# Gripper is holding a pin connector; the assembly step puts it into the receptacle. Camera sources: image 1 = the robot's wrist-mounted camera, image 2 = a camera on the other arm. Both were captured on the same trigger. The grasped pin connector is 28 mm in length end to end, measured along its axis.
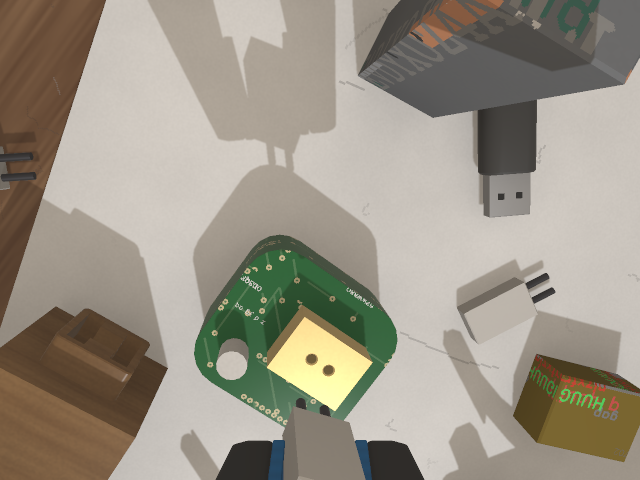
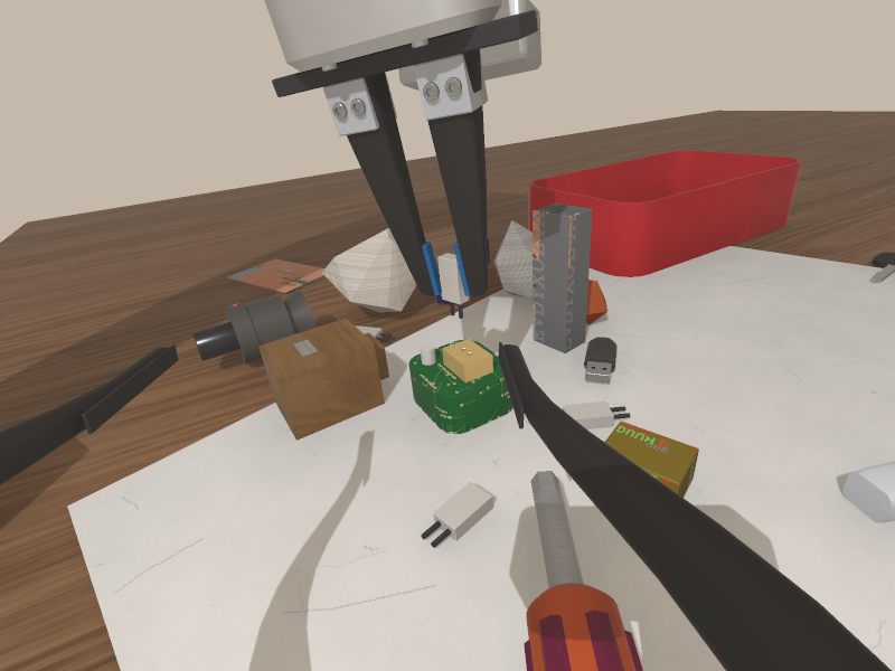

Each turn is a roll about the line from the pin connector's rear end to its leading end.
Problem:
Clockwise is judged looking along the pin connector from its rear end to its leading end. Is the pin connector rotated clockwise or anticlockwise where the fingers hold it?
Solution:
Clockwise

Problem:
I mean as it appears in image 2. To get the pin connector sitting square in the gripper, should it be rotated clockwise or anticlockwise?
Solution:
Anticlockwise

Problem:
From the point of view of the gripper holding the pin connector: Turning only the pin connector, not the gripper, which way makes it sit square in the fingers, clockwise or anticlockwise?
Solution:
Anticlockwise

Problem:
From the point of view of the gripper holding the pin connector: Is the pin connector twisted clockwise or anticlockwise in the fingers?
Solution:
Clockwise

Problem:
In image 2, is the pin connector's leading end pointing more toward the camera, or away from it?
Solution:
Away
